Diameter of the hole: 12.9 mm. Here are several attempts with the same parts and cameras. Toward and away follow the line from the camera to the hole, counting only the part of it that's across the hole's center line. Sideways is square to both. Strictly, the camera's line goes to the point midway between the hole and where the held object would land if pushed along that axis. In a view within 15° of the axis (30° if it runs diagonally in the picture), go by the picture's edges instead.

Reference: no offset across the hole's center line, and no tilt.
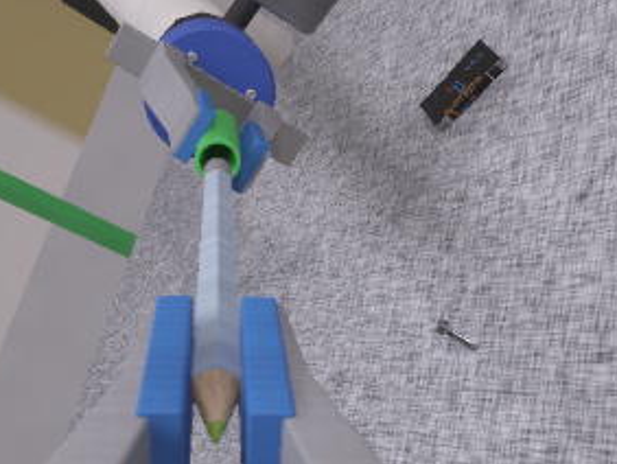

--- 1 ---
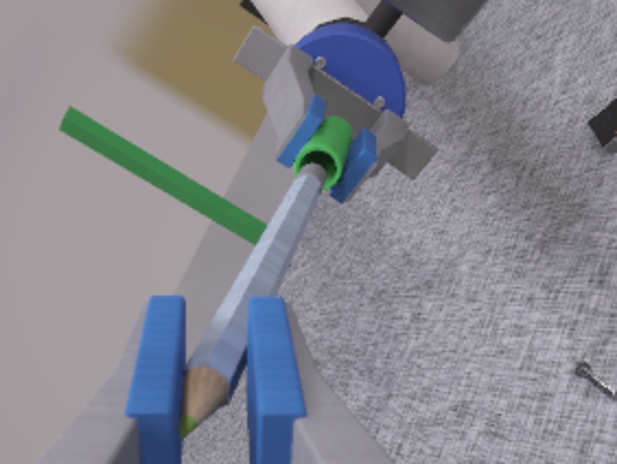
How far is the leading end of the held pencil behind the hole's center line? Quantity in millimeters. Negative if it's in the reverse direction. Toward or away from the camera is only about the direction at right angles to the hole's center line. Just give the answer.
0
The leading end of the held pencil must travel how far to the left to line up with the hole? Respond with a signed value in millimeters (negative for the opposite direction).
0
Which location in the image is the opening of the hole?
[317, 168]
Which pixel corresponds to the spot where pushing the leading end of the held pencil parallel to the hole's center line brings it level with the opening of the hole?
[316, 168]

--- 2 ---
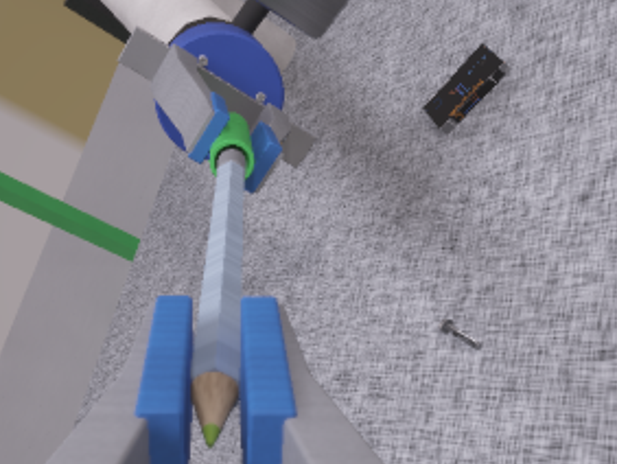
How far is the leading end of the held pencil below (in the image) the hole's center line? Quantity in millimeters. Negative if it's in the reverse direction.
-5
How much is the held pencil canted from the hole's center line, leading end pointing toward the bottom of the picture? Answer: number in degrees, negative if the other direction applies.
-2
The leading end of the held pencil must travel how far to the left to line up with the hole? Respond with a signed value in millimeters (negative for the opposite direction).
0
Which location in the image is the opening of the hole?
[232, 162]
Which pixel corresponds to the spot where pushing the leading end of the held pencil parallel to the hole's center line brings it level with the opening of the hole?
[231, 148]
